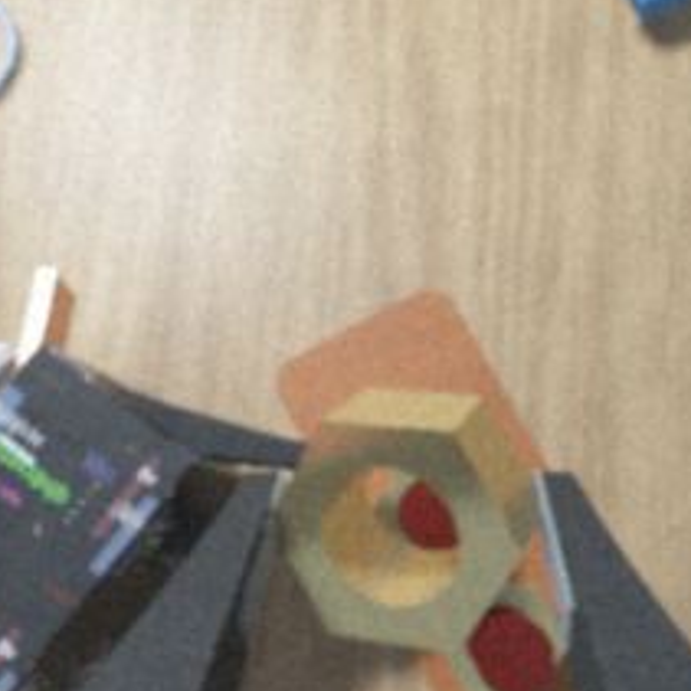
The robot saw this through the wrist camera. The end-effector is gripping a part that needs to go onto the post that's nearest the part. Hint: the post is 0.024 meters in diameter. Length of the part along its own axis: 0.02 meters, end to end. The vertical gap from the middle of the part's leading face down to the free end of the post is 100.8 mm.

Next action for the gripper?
Swing the part's rear end 18 deg right and 24 deg up in the image, pivoting on its lower end. Move the part 4.1 mm right and 1.4 mm down in the image. Then slide it straight on.
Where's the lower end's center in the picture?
[426, 491]
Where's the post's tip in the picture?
[436, 512]
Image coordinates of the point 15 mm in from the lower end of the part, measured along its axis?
[400, 524]
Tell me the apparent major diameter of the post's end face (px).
73 px
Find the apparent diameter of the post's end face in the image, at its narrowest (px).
72 px
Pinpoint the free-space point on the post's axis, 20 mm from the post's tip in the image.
[438, 510]
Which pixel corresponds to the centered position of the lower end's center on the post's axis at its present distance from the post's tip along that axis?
[448, 499]
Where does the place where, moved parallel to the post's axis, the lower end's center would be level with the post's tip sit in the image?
[422, 507]
